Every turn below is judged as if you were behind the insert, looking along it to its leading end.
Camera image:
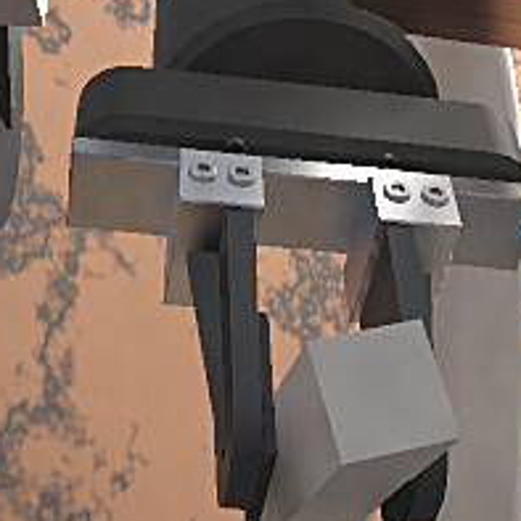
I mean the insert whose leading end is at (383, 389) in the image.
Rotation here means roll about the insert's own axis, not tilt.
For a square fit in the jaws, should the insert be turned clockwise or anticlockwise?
anticlockwise
